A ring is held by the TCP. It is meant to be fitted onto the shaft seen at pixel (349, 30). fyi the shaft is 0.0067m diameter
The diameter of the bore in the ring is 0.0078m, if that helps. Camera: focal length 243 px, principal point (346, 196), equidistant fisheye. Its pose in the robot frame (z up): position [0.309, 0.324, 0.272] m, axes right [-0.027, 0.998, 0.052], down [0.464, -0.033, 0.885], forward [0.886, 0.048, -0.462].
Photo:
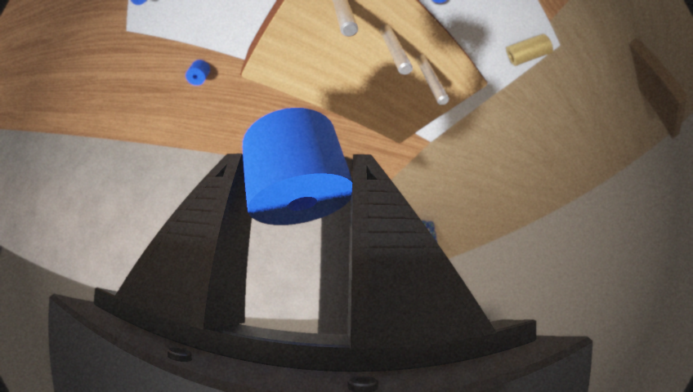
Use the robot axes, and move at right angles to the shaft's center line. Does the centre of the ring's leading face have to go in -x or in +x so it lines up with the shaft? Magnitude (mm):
-x, 14 mm
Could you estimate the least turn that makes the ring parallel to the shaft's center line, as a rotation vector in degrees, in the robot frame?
[9, 1, -1]
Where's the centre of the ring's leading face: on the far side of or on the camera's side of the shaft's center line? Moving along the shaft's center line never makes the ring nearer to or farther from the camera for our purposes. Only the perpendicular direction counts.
Far side
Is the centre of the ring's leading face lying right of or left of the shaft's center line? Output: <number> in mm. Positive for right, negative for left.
-23
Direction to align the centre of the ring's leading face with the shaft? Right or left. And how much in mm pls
Right, 23 mm
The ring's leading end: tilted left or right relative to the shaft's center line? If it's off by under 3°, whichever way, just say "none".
Left
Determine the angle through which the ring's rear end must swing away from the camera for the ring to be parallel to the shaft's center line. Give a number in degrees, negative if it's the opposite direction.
0
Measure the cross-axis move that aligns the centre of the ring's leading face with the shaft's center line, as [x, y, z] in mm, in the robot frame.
[-14.4, 22.8, -0.8]
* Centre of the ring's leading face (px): (289, 142)
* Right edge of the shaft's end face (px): (356, 30)
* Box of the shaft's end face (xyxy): [343, 24, 356, 35]
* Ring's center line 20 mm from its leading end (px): (301, 201)
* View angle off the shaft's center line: 27°
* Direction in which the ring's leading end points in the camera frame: [-0.28, -0.87, 0.40]
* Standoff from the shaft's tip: 41 mm
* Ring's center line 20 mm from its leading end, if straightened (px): (289, 204)
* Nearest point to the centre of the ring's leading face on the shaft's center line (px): (370, 100)
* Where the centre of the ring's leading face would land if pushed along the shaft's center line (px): (292, 64)
